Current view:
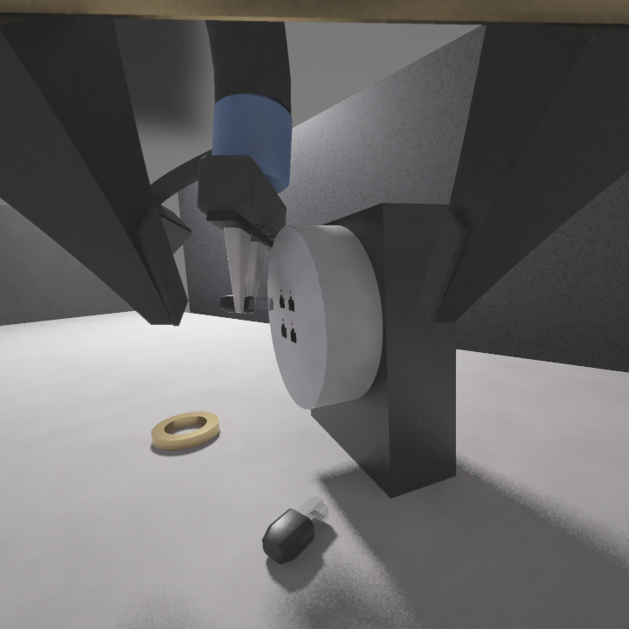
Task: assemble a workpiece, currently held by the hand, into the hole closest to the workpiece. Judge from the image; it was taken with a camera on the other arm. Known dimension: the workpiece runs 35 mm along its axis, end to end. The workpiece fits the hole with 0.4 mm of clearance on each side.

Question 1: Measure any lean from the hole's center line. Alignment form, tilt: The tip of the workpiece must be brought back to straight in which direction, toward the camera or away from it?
The tip must be brought back 28.4° away from the camera.
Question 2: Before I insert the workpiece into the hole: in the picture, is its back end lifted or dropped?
Lifted
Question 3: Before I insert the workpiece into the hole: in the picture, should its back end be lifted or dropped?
Dropped
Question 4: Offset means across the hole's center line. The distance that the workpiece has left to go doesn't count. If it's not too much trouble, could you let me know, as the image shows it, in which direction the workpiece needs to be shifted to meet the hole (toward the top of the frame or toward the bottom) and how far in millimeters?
Toward the top of the frame, 1.2 mm
